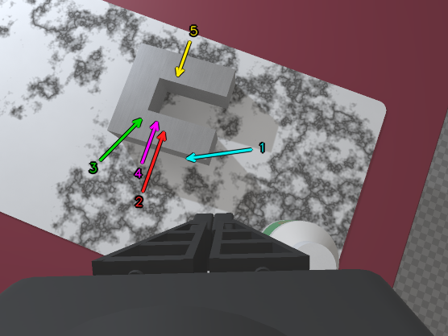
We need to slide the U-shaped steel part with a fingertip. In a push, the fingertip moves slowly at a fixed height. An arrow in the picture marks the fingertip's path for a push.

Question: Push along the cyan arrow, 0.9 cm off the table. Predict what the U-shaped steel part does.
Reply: It slides, and turns clockwise by about 25° (seen from above).
